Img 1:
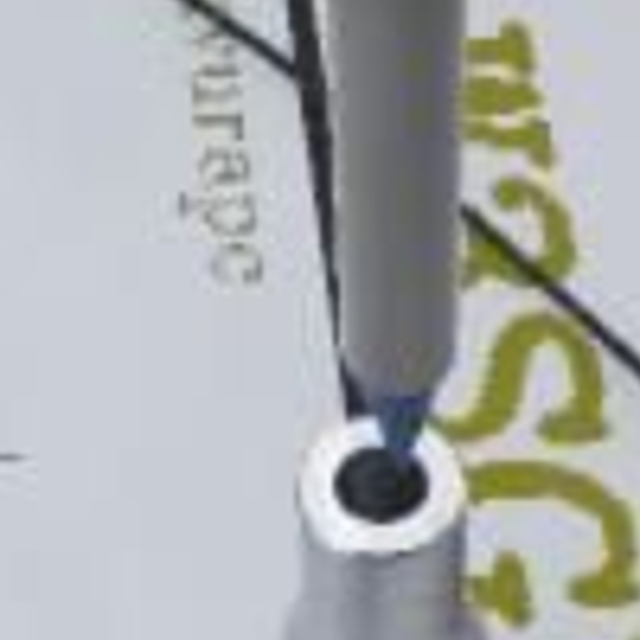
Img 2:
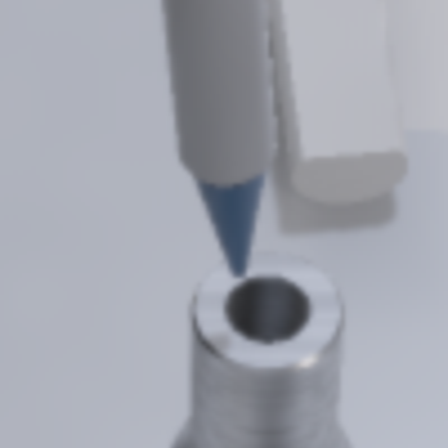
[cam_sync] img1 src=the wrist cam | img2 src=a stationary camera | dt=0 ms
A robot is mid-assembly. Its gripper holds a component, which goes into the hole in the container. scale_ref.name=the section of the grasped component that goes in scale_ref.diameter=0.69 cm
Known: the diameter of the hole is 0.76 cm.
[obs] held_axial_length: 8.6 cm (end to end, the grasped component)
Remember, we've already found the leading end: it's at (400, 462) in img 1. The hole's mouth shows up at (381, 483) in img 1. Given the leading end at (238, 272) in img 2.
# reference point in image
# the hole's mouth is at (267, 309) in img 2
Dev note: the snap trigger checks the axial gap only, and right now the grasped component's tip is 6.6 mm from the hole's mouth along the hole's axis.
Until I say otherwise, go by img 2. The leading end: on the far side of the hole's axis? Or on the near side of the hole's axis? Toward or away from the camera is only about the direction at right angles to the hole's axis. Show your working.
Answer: Img 2: leading end at (238, 272), hole at (267, 309)
Img 1: leading end at (400, 462), hole at (381, 483)
Let g be the gap along the axis, d the offset away from img 2's camera, and s the offset to the right in img 2
s ≈ -2.6 mm
In img 2 it looks 3.1 mm out along the axis: 0.61 g + 0.79 d = 3.1
In img 1 it looks 1.5 mm across the axis (right is positive): -0.99 d - 0.1 s = 1.5
Solving: g = 6.7 mm, d = -1.3 mm
Final answer: near side
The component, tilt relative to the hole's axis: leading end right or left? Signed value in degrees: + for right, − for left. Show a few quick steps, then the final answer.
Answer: Leading end at (238, 272)
30 mm back along its center line: (216, 34)
If it were straight, that would be at (244, 37)
The difference has a component of 28.6 px left
At about 12.54 px/mm, that's 28.6 / 12.54 = 2.3 mm
Its rear end leans asin(2.3 / 30) = 4° that way, so its leading end points right
Final answer: 4
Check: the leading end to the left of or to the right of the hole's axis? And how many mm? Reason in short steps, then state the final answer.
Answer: Leading end at (238, 272), hole at (267, 309)
Gap along the axis ≈ 6.6 mm
Pushed straight in, it lands at (237, 319)
Its miss has a component of 29.8 px left
Scale that way ≈ 11.46 px/mm
Offset = 29.8 / 11.46 = 2.6 mm
Final answer: left, 2.6 mm
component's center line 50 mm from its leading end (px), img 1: (396, 44)
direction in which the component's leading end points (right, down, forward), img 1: [0.01, 0.37, 0.93]
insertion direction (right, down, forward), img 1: [0.01, 0.44, 0.90]
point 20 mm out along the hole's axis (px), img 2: (273, 160)
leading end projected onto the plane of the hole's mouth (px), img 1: (401, 510)
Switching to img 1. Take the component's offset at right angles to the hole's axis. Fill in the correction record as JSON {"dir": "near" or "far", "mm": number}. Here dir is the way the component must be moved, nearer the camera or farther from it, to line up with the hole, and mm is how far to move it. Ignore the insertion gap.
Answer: {"dir": "far", "mm": 2.5}
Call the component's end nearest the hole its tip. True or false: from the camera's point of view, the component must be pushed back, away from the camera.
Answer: True
